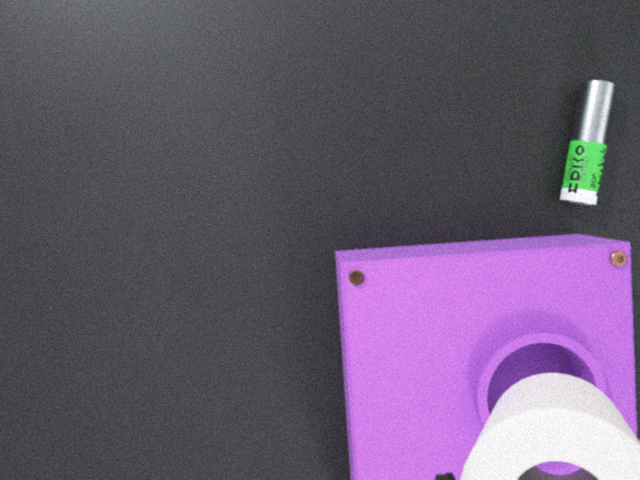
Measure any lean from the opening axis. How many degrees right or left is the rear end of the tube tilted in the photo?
20° left.

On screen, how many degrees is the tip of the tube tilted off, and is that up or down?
9°, down

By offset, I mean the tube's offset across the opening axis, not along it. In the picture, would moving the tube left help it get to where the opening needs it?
No
